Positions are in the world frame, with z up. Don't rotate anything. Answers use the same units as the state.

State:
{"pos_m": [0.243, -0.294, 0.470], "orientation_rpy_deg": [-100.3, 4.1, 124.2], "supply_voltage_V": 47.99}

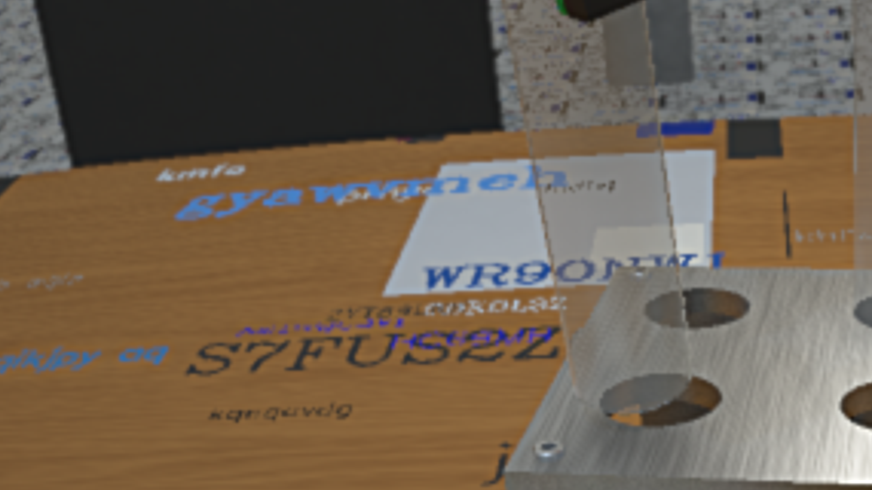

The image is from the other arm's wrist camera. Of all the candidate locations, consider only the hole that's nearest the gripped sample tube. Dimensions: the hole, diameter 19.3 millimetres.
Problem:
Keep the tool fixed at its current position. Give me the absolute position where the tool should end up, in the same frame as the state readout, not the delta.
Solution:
[0.243, -0.294, 0.470]
